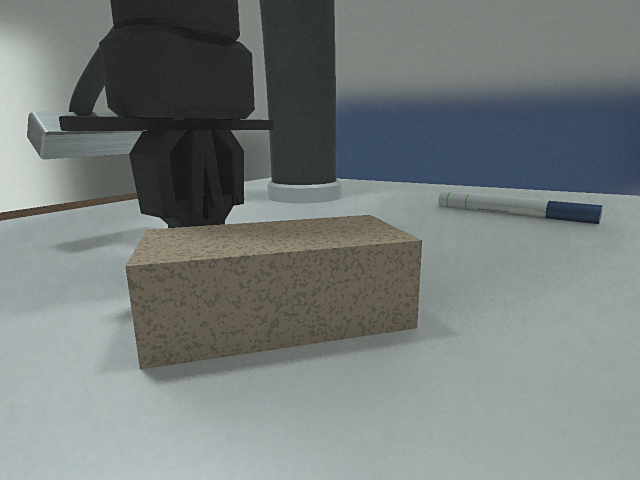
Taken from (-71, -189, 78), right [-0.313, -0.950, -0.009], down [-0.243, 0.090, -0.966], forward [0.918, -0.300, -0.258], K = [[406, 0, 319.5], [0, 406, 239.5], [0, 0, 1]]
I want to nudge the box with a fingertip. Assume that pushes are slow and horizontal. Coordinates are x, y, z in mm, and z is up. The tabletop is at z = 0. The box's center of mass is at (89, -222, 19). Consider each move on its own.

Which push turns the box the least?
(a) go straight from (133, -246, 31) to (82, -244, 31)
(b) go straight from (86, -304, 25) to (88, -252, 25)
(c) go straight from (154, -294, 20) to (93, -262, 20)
(b)

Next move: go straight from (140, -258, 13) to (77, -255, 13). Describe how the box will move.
It slides, and turns clockwise by about 40° (seen from above).

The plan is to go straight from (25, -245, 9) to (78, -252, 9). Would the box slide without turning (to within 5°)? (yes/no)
no

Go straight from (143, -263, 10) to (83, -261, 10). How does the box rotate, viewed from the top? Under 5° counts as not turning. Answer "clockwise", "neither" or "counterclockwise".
clockwise
